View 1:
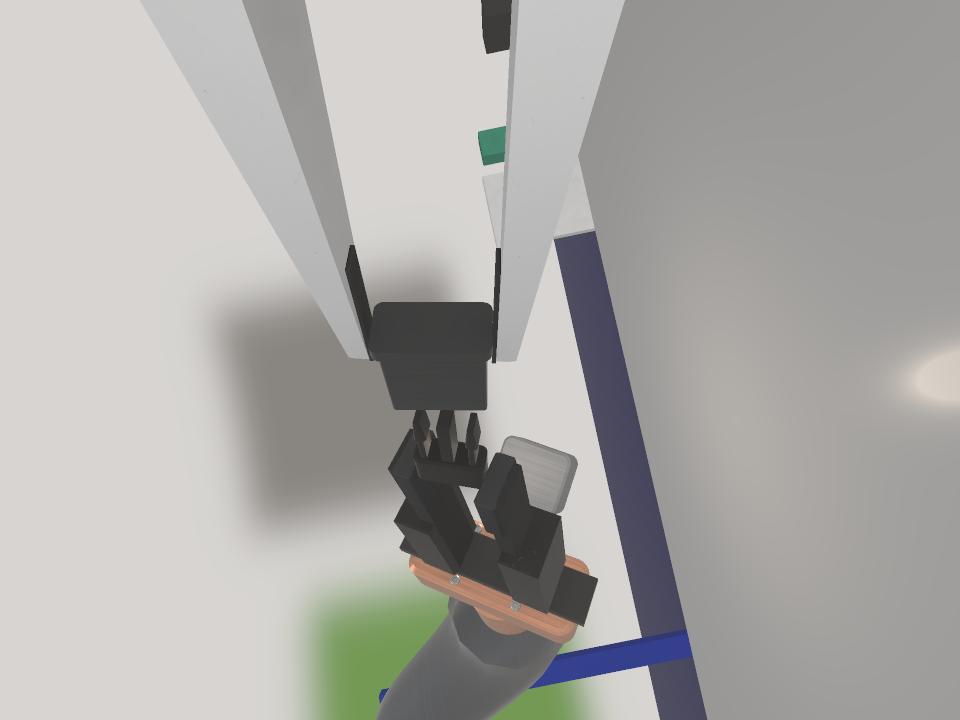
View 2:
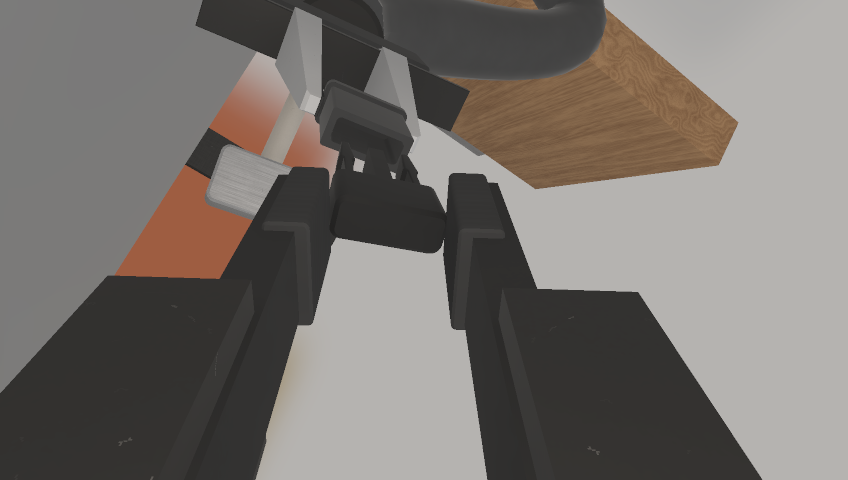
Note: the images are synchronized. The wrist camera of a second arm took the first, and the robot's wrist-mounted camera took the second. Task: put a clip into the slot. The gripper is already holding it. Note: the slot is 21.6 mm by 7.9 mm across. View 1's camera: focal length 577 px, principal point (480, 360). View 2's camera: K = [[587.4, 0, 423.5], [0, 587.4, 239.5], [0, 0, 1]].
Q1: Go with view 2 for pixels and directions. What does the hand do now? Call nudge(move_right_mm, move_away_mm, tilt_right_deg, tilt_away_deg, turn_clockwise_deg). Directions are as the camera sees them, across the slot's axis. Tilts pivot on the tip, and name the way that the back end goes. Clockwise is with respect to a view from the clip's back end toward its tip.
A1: nudge(-0.1, -0.1, 0, 0, 9)
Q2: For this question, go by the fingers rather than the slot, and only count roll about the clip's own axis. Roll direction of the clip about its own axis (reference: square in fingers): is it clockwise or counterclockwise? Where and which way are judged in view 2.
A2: Clockwise
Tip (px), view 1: (444, 418)
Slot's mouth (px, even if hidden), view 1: (441, 390)
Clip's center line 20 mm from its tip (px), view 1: (449, 446)
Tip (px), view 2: (372, 160)
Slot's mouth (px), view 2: (367, 141)
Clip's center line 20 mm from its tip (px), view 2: (379, 187)
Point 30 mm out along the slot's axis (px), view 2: (376, 178)
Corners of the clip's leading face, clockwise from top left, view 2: (341, 140), (408, 155), (402, 179), (336, 165)
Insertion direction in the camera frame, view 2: [-0.16, -0.46, 0.88]
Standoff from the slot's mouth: 16 mm
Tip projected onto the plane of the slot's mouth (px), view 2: (367, 142)
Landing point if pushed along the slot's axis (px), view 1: (440, 391)
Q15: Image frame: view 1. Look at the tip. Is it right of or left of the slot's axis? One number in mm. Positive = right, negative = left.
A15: 0
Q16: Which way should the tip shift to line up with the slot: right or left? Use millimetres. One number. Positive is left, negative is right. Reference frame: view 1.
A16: 0
